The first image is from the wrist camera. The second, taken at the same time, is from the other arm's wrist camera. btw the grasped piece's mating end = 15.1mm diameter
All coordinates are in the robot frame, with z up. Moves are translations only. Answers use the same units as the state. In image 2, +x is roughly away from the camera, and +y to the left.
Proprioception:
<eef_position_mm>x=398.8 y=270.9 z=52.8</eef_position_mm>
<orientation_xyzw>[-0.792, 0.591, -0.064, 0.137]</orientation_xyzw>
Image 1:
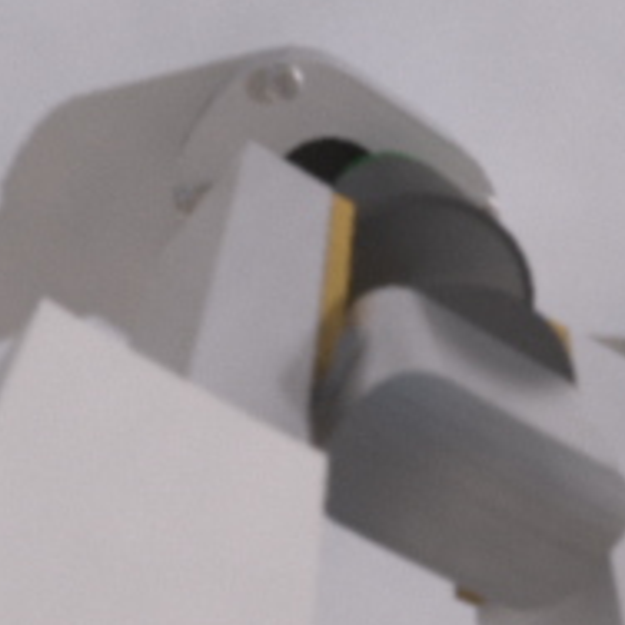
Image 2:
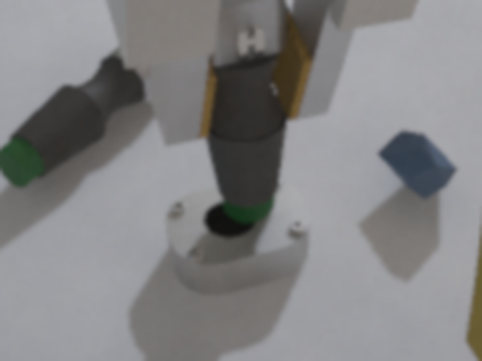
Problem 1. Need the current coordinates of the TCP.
x=398.8 y=270.9 z=52.8
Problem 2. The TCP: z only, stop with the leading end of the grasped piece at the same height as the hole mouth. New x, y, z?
x=398.8 y=270.9 z=52.1
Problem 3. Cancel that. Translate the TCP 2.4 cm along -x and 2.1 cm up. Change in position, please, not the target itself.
x=-24.0 y=0.0 z=21.0
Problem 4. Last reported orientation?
[-0.792, 0.591, -0.064, 0.137]
